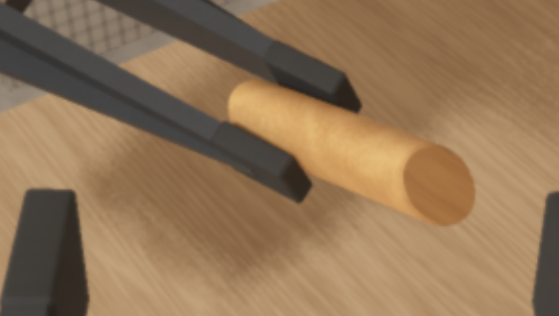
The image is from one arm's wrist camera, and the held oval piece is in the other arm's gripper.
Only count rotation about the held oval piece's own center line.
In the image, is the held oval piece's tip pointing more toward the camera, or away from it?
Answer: Toward
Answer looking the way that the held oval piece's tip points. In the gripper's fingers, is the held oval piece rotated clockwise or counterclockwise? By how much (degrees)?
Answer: 8 deg clockwise
